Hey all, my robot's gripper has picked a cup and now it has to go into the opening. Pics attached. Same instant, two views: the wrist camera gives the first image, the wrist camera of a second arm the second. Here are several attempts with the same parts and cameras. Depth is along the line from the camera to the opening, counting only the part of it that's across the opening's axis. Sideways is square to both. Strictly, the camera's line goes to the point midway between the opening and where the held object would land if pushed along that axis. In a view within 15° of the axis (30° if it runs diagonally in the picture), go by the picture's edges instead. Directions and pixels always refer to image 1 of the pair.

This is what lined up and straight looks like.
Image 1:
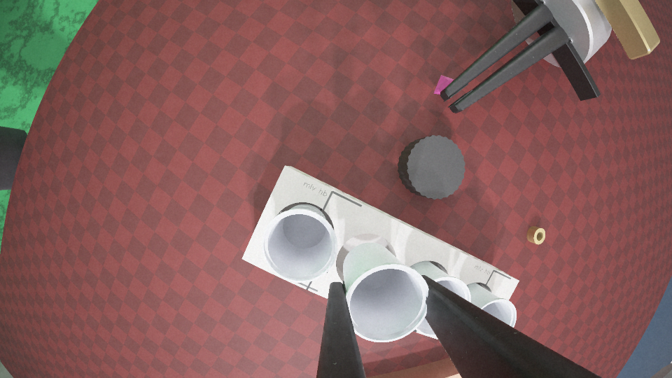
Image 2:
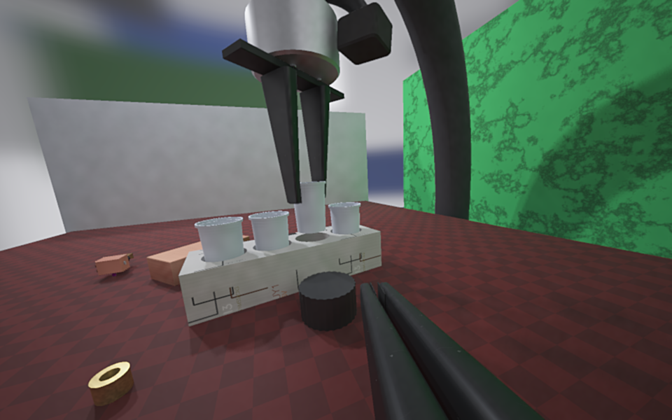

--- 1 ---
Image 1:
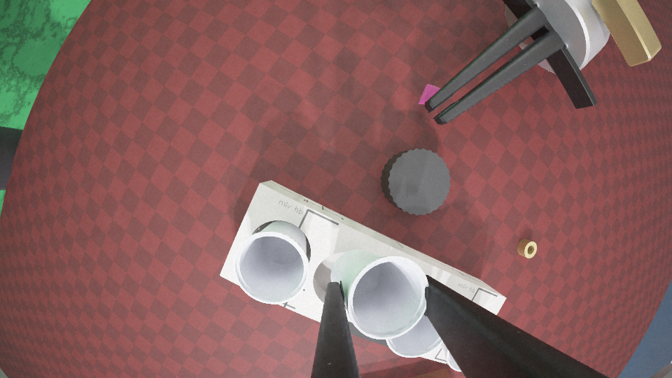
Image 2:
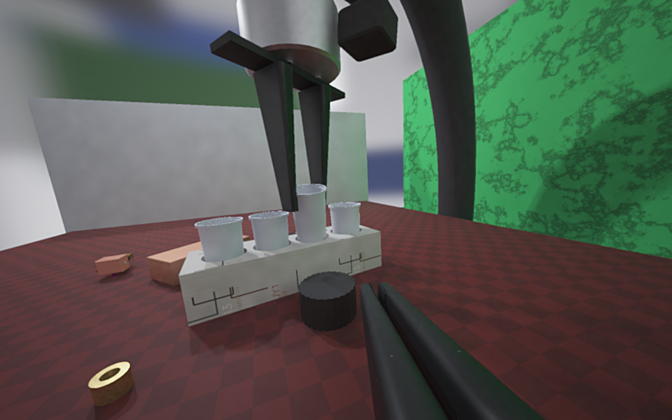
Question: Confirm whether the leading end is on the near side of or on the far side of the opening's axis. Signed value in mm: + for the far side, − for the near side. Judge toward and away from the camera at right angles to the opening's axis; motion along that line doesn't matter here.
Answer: -3.3

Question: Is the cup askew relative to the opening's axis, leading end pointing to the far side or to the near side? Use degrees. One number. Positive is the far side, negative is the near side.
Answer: 5
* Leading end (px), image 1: (356, 275)
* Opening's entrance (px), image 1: (344, 281)
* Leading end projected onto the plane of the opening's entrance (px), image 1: (355, 273)

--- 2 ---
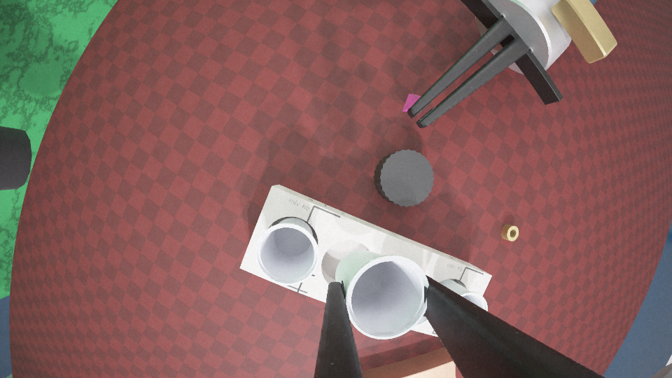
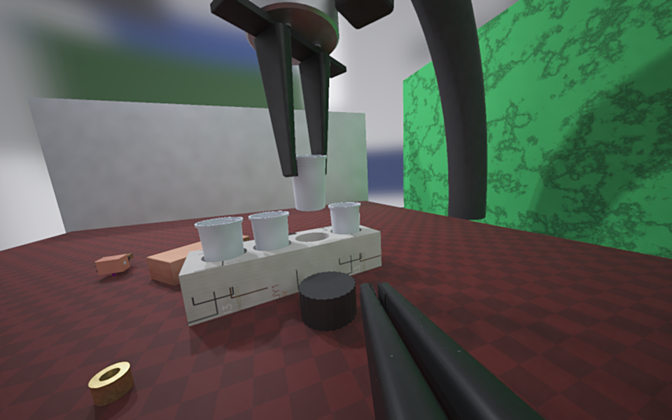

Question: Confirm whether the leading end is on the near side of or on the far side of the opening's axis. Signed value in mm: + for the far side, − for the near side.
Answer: -2.7

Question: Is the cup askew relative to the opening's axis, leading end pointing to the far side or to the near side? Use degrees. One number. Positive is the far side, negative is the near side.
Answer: 5
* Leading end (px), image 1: (360, 275)
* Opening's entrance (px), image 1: (348, 266)
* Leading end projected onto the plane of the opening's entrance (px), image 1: (353, 259)
